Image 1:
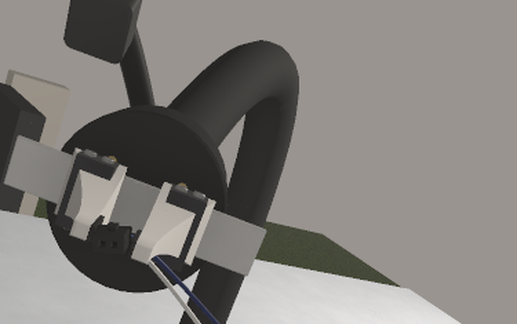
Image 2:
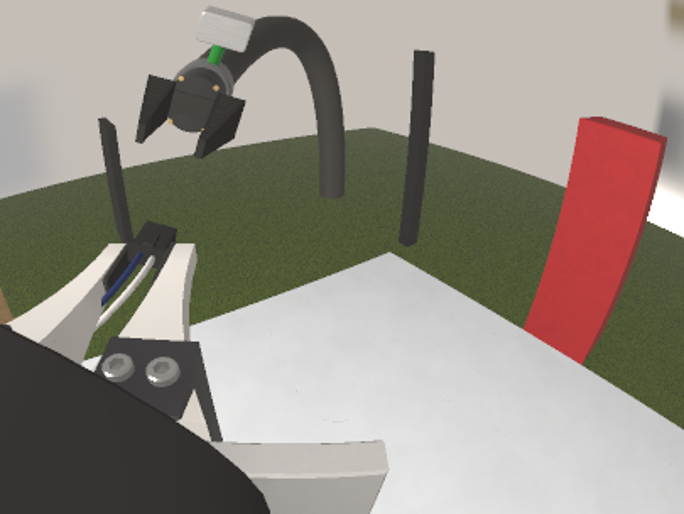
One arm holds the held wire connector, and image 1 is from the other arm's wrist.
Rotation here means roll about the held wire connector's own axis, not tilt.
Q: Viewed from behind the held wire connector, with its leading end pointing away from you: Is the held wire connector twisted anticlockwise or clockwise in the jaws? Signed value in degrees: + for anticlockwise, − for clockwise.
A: -18
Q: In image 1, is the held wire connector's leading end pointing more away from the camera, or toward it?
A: Toward
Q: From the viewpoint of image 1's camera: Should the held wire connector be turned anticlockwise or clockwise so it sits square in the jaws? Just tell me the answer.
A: Clockwise
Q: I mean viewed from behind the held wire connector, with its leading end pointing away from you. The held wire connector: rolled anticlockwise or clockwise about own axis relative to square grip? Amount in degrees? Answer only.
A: Clockwise, 18 degrees
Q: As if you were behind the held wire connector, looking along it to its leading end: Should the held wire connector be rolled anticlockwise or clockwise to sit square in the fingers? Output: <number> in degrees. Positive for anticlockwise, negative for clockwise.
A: 18
